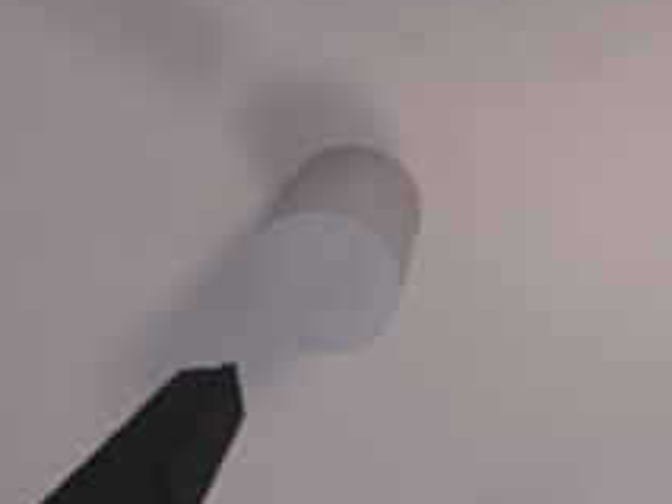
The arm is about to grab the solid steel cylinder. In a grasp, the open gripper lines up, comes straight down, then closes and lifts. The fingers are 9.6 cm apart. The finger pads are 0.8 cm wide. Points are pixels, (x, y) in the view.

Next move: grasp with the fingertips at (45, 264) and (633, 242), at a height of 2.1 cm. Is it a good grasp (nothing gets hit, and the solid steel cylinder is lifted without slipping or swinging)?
Yes.
